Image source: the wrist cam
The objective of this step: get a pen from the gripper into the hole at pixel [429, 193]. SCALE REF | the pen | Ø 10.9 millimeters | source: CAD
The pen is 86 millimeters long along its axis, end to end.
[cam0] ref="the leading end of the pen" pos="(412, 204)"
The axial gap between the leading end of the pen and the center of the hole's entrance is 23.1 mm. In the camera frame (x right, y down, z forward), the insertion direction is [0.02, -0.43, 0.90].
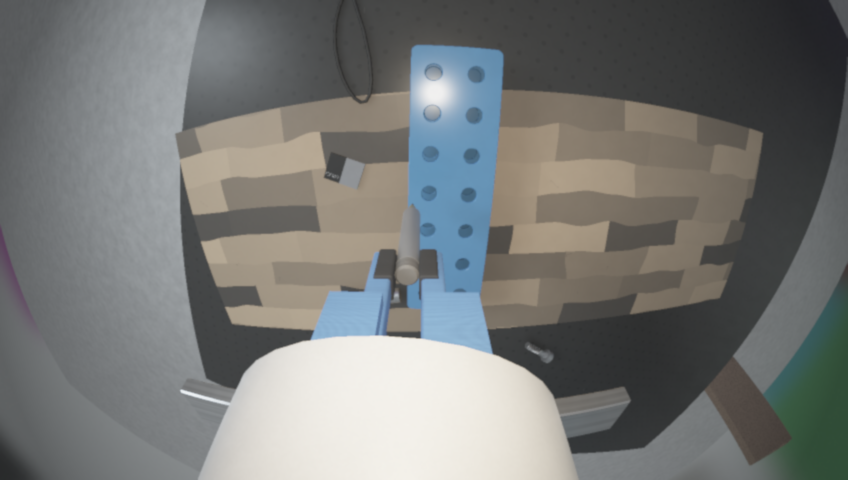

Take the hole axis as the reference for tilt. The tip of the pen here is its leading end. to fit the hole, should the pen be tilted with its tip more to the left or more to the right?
right
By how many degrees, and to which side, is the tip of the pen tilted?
2° to the left
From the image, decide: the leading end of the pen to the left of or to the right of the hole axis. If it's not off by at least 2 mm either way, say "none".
left
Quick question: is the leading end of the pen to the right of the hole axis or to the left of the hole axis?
left
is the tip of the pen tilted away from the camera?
no
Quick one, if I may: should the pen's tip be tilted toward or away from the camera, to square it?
Away
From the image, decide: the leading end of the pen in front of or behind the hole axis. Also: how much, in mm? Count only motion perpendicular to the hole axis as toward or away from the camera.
behind, 1.6 mm
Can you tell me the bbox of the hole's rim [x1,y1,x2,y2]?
[421, 186, 437, 201]
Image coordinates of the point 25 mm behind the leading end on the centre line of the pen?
(411, 219)
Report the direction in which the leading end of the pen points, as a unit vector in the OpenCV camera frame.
[0.00, -0.47, 0.88]
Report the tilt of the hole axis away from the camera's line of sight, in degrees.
17 deg
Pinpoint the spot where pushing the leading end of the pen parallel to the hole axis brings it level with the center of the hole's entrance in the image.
(414, 194)
